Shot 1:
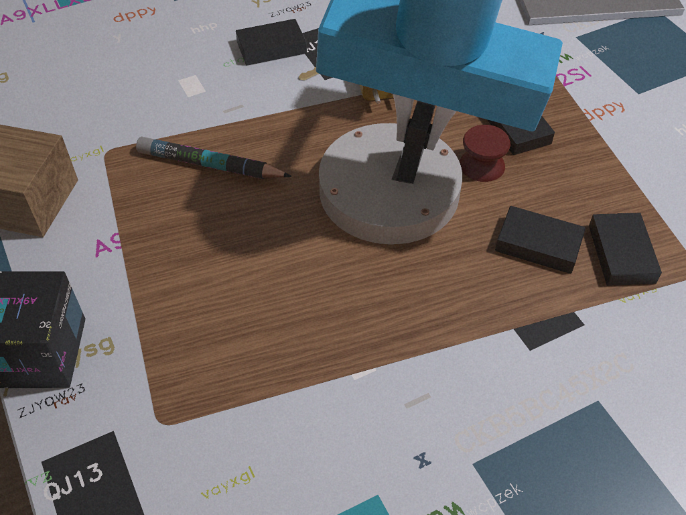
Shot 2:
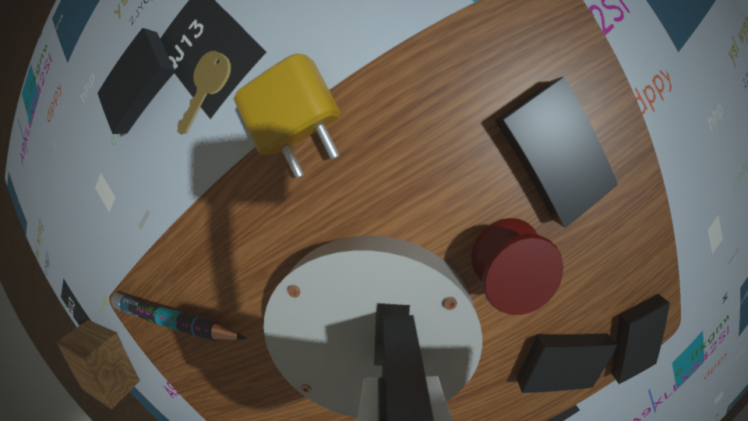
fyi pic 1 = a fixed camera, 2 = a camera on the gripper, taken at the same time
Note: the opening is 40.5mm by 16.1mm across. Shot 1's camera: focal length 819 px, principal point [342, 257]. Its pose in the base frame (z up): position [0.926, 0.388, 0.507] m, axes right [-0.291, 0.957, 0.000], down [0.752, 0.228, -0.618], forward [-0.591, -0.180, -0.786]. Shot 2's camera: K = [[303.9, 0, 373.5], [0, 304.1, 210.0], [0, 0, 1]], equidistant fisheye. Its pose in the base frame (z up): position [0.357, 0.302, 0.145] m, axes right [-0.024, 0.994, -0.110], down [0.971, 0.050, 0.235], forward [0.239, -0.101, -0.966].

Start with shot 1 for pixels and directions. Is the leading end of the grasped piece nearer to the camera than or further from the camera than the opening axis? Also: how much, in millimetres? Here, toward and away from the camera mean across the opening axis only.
Nearer, 3.1 mm
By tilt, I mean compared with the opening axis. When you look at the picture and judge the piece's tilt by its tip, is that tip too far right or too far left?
The tip is too far left.
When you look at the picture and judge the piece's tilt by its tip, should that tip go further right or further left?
The tip should go further right.
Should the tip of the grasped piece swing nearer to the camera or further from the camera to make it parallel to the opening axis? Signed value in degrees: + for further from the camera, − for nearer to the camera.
-2
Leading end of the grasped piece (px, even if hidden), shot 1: [410, 165]
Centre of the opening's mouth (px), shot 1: [406, 164]
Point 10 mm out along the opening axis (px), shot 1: [407, 156]
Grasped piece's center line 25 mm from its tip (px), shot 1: [415, 144]
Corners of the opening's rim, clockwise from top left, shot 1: [403, 146], [422, 150], [410, 183], [391, 179]
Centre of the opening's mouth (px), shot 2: [390, 337]
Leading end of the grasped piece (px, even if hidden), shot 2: [396, 345]
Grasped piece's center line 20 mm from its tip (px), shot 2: [399, 373]
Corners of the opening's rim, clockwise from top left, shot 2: [376, 302], [410, 305], [404, 367], [373, 365]
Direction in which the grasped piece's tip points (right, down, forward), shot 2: [0.00, -0.26, 0.97]
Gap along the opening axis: 3.0 mm
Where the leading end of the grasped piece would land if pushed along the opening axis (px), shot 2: [397, 342]
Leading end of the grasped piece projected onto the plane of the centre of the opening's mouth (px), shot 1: [409, 167]
